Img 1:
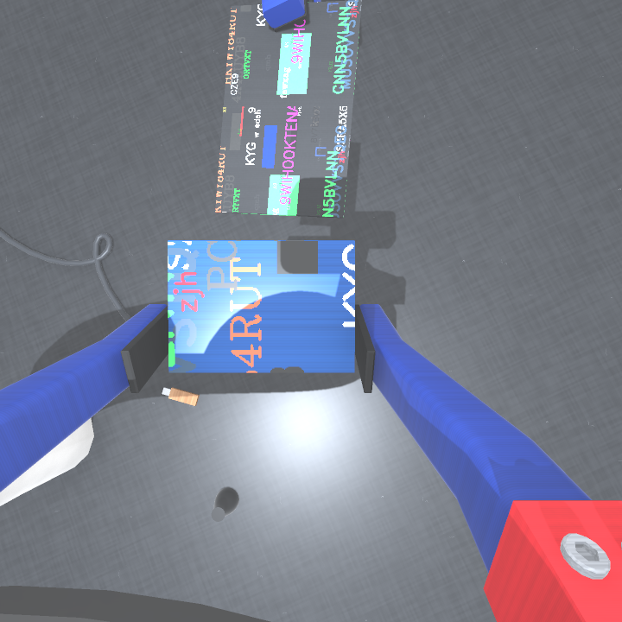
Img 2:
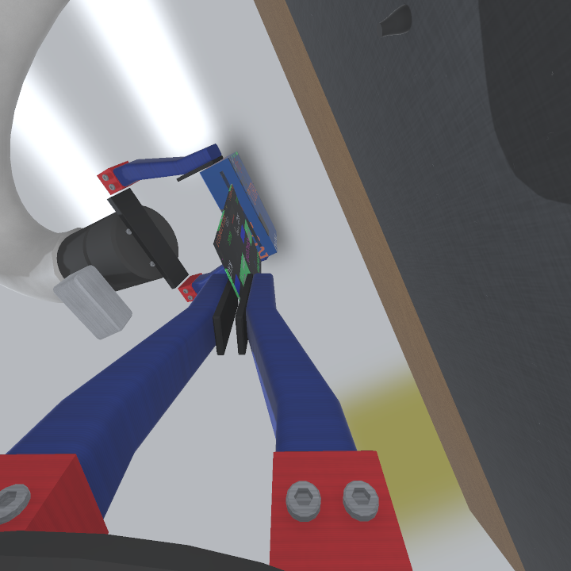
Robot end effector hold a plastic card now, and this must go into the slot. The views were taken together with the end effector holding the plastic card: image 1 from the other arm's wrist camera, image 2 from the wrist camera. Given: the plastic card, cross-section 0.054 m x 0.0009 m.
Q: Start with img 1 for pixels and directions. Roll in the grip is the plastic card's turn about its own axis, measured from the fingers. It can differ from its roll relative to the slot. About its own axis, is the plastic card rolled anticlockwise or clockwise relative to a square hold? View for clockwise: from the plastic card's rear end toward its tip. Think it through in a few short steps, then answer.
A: Across its tip, its midline runs from (218, 212) to (339, 217)
Square in the fingers, that would run from (227, 216) to (336, 212)
So it's rolled about 16° anticlockwise
So: Anticlockwise

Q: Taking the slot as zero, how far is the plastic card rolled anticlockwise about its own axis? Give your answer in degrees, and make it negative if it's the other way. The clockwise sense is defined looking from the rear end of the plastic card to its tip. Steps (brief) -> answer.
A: Across its tip, its midline runs from (218, 212) to (339, 217)
Matched to the slot, that would run from (215, 209) to (339, 220)
So it's rolled about 8° clockwise
So: -8

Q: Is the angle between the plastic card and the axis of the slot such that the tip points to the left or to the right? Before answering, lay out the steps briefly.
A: Tip at (277, 215)
50 mm back along its center line: (287, 92)
If it were straight, that would be at (277, 91)
The difference has a component of 10.2 px to the right
At about 2.46 px/mm, that's 10.2 / 2.46 = 4.1 mm
Its rear end leans asin(4.1 / 50) = 5° that way, so its tip points to the left
So: Left

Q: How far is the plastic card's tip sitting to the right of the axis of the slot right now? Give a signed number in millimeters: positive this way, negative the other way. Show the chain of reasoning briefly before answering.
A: Tip at (277, 215), slot at (261, 245)
Gap along the axis ≈ 12.8 mm
Pushed straight in, it lands at (277, 246)
Its miss has a component of 16.8 px to the right
Scale that way ≈ 2.46 px/mm
Offset = 16.8 / 2.46 = 6.8 mm
So: 6.8
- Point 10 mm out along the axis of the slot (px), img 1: (260, 221)
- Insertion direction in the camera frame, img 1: [0.00, 1.00, 0.02]
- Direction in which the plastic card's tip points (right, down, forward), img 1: [-0.08, 1.00, 0.02]
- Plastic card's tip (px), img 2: (247, 225)
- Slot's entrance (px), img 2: (242, 211)
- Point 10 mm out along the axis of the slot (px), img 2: (240, 215)
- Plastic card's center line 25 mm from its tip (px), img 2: (245, 241)
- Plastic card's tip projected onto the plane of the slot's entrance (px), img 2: (248, 219)

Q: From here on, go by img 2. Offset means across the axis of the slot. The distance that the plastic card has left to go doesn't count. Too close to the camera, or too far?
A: Too far.
